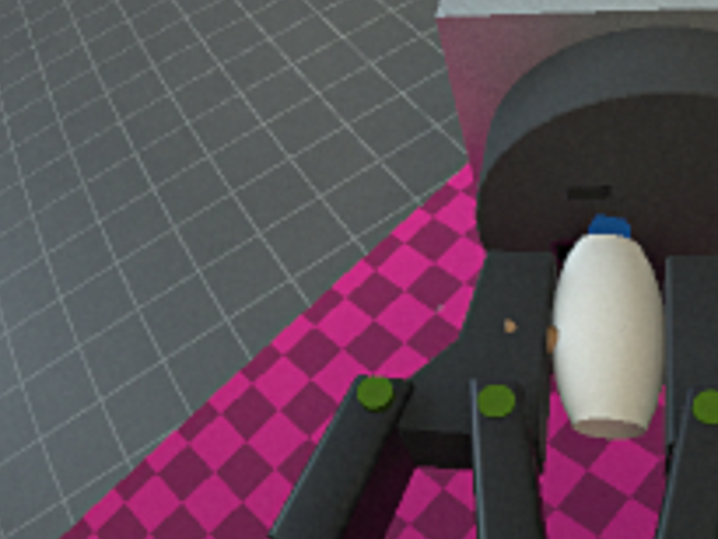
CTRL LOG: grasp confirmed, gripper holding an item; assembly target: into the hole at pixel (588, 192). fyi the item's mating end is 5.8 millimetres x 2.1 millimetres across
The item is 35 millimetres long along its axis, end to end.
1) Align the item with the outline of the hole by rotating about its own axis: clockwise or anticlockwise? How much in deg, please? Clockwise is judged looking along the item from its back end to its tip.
Unclear from this view: somewhere between 12 degrees anticlockwise and 43 degrees anticlockwise. I'd look again from closer, or from another side.
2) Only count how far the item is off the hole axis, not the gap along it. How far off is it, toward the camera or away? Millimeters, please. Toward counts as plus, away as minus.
-5.9 mm
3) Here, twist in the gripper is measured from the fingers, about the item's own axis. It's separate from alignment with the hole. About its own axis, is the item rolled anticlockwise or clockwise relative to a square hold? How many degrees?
Can't tell exactly from this view: probably between 29 degrees clockwise and 3 degrees anticlockwise. A closer look or another angle would help.
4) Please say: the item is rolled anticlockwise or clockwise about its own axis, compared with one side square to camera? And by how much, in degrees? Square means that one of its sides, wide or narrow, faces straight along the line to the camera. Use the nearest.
Can't tell exactly from this view: probably between 36 degrees clockwise and 4 degrees clockwise. I'd look again from closer, or from another side.
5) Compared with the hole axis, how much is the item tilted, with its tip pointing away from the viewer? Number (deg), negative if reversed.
0
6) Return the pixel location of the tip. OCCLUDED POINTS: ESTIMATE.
(609, 220)
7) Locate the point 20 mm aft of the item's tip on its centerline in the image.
(609, 332)
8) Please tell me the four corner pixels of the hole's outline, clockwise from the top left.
(565, 186), (610, 186), (611, 198), (567, 199)
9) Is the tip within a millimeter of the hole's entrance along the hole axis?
yes
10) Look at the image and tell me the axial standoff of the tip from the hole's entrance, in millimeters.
0.2
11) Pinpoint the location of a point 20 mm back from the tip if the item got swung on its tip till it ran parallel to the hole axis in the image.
(606, 331)
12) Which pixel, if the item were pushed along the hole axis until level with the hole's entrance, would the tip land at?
(609, 219)
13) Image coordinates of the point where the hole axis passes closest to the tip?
(588, 193)
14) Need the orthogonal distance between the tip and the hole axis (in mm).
6.7
